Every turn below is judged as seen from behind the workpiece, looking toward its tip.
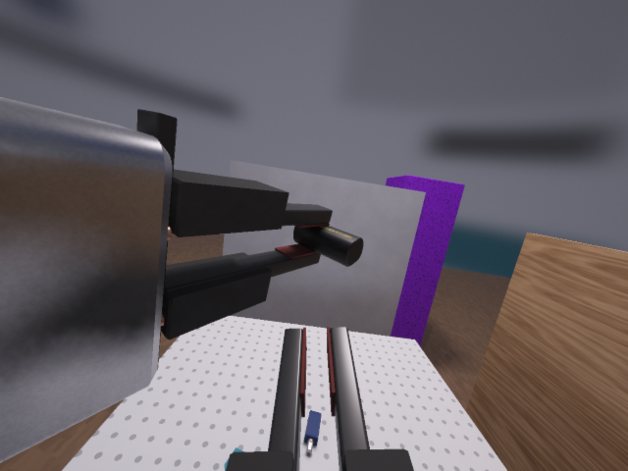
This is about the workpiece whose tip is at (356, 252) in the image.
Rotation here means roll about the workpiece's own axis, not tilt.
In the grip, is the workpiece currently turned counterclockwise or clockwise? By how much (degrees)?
14.6° clockwise
